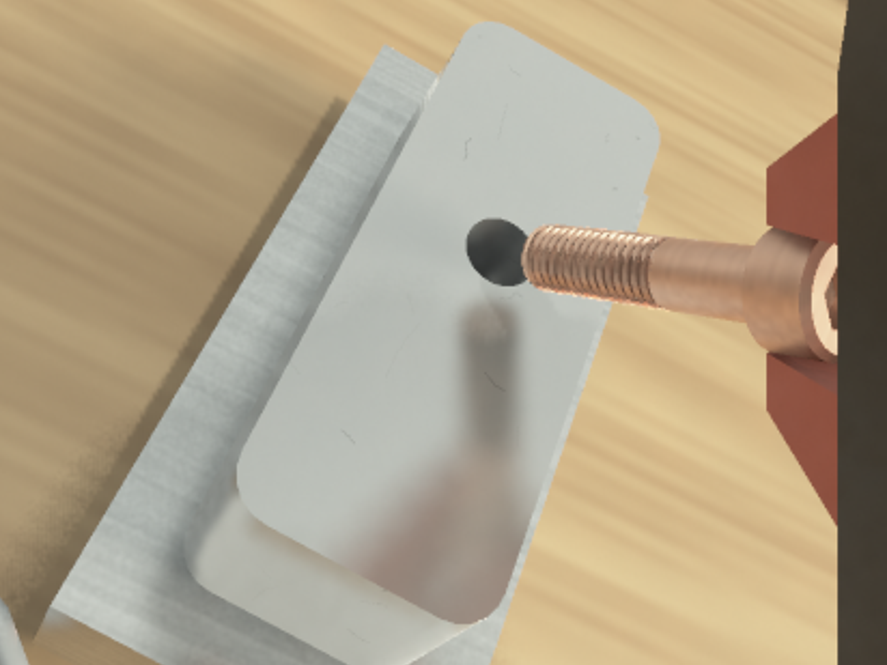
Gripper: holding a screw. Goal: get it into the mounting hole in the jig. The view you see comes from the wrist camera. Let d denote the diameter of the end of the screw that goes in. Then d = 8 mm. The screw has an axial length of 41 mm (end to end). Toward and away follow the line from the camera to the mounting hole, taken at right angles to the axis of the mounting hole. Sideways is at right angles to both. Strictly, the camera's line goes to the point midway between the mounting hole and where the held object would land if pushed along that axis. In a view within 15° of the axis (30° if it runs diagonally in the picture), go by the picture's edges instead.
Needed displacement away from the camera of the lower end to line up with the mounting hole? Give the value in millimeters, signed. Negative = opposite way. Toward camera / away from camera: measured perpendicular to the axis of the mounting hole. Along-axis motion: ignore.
2.6
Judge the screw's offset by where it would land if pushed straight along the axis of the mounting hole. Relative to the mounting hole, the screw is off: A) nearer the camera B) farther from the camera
A
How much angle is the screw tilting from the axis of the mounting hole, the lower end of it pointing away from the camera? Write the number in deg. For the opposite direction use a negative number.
10
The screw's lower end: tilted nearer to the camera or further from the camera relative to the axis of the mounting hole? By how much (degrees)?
Further, 10 degrees
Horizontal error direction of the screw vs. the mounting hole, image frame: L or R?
R
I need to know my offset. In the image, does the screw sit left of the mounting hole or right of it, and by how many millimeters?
Right of it, 4.4 mm
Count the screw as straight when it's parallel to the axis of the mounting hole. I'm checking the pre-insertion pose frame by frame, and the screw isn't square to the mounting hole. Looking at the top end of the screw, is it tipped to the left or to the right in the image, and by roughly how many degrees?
To the right, about 33°
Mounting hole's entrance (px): (501, 251)
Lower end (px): (545, 256)
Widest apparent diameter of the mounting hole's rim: 76 px
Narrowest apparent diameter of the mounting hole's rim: 61 px
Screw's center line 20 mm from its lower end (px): (673, 274)
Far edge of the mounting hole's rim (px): (521, 229)
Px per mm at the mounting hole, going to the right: 8.0
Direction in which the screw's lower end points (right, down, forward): [-0.64, 0.00, 0.77]
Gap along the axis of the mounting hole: 8.6 mm
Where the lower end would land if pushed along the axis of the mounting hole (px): (516, 288)
